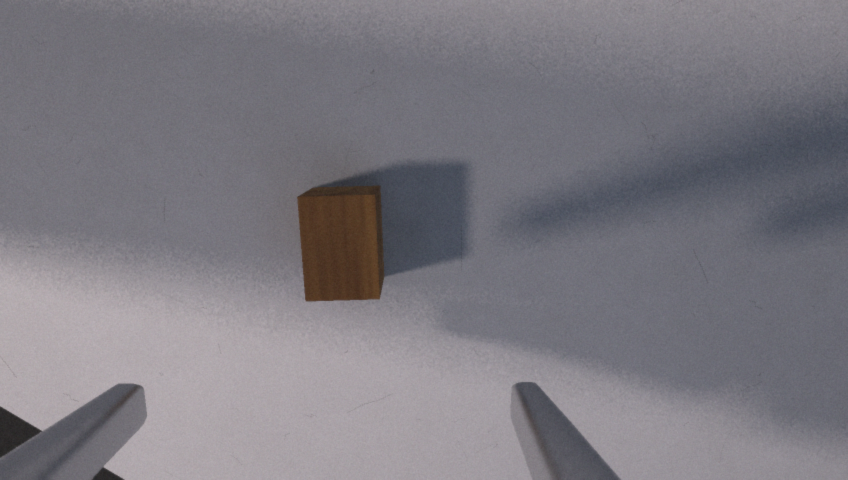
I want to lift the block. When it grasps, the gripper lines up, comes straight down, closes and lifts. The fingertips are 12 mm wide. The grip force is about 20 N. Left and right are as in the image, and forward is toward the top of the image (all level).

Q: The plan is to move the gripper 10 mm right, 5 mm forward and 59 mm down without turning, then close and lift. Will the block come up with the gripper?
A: No

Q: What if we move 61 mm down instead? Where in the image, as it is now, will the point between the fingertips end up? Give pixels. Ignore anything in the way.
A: (356, 313)

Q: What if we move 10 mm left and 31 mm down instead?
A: (313, 348)

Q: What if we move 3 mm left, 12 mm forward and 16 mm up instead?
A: (298, 388)

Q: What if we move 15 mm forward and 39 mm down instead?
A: (347, 291)

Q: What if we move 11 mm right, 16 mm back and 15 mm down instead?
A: (379, 425)

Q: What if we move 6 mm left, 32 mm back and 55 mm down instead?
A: (341, 401)
